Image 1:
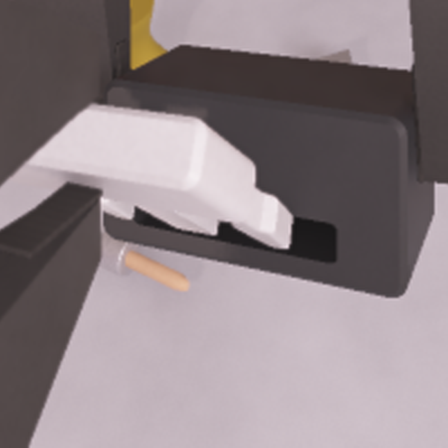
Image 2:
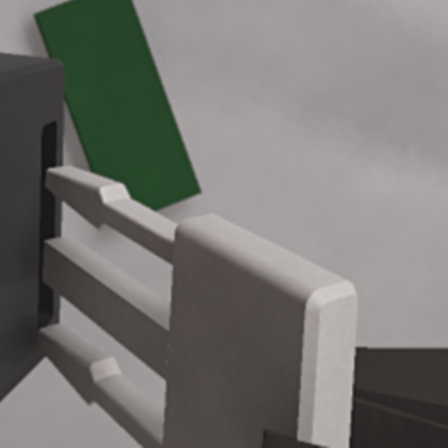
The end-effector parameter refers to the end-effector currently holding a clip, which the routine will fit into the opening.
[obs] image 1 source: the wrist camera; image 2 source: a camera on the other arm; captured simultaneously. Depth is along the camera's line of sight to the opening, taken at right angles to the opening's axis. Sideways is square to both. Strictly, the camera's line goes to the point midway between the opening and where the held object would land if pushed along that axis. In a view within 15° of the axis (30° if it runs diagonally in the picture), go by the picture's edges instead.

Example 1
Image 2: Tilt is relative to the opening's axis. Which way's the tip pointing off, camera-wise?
Away from the camera.

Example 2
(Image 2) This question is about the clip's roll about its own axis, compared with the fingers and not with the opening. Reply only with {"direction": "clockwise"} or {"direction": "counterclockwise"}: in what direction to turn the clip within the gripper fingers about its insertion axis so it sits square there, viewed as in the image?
{"direction": "clockwise"}

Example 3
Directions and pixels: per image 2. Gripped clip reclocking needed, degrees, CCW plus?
-3.1°

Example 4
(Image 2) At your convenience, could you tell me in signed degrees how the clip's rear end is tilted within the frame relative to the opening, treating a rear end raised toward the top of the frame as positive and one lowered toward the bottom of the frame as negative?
-13.8°

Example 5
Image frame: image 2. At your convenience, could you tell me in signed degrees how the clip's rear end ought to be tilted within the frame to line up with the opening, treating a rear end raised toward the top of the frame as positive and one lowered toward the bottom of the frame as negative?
+13.8°

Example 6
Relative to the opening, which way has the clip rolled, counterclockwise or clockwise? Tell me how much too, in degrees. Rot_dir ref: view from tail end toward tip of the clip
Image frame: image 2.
1.0 degrees counterclockwise

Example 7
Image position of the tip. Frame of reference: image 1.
(200, 215)

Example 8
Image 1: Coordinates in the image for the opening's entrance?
(230, 224)

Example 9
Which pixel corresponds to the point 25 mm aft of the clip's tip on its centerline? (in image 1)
(140, 179)

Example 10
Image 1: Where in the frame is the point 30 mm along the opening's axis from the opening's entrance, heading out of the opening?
(162, 301)

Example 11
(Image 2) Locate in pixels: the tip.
(54, 256)

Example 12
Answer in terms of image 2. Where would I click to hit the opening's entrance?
(47, 224)

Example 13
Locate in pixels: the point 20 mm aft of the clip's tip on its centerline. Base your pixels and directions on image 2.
(135, 316)

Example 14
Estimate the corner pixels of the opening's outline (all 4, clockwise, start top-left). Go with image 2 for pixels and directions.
(41, 126), (57, 119), (53, 319), (37, 334)

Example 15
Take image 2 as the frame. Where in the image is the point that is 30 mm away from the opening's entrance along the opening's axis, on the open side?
(229, 270)

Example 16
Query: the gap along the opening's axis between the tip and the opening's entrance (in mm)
2.1

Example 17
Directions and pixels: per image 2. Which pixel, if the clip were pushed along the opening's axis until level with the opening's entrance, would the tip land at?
(43, 253)

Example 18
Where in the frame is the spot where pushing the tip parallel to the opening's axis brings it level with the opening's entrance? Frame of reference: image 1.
(204, 210)

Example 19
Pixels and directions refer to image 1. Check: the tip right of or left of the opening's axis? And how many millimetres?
4.5 mm left

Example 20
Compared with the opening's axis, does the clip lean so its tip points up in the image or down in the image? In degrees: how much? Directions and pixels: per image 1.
28.8 degrees down

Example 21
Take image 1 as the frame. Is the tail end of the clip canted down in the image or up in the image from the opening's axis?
Up
